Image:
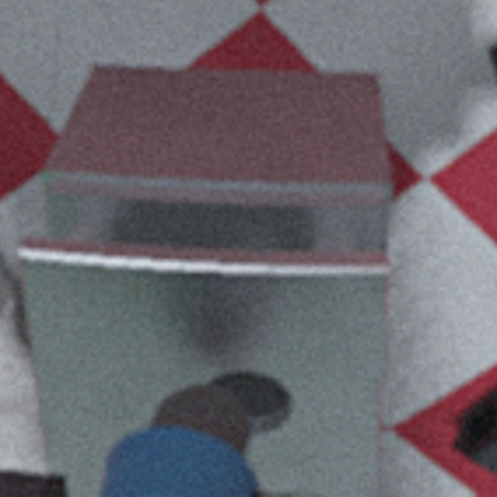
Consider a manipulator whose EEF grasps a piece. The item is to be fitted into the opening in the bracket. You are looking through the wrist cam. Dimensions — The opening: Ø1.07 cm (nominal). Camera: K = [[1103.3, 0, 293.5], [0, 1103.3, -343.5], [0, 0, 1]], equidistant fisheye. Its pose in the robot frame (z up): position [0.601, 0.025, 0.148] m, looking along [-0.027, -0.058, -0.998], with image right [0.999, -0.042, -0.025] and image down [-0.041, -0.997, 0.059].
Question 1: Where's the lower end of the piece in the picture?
[208, 408]
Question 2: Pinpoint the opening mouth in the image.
[245, 403]
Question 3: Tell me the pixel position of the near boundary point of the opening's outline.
[250, 370]
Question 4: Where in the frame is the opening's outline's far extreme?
[241, 435]
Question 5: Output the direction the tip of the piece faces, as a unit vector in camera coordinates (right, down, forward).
[0.13, 0.01, 0.99]
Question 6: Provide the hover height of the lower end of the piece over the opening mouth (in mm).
5 mm
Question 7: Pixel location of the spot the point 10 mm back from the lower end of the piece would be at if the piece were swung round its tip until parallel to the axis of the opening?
[200, 469]
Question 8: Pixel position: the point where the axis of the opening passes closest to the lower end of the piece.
[243, 433]
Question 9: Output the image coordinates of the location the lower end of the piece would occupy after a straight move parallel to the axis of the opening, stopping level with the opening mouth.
[213, 379]
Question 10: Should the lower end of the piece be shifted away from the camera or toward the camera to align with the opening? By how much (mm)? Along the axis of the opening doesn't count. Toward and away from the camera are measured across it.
away, 3 mm
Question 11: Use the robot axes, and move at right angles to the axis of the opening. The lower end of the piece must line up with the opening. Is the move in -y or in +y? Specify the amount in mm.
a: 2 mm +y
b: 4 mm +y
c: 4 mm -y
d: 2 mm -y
c
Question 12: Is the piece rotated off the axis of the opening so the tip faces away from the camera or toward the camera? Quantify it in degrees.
away, 3°
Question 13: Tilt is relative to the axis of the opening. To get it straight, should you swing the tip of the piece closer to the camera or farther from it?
closer
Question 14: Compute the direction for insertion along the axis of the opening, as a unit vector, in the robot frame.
[0.00, 0.00, -1.00]
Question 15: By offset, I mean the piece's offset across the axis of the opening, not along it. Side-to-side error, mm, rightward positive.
-4 mm
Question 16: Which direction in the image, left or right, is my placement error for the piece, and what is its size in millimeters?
Left, 4 mm
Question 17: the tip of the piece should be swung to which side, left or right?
left
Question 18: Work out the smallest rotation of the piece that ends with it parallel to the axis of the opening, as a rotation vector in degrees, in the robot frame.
[4, 6, 0]
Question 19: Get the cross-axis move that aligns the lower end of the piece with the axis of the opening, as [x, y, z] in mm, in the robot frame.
[3.4, -3.9, 0.0]
